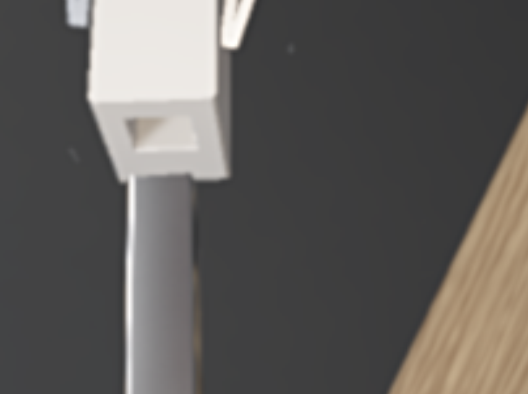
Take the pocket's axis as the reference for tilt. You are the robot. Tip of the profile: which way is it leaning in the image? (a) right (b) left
b
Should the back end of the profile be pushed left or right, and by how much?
Left, 2°
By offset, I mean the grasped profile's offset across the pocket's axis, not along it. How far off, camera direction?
11.8 mm too close to the camera.
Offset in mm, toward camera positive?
11.8 mm
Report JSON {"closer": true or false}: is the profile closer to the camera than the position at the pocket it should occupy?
{"closer": true}
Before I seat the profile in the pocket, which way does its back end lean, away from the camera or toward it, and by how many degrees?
Toward the camera, by 5 degrees.
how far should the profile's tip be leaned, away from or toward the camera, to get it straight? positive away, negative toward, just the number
-5°
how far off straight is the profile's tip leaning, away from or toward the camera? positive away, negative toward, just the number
+5°
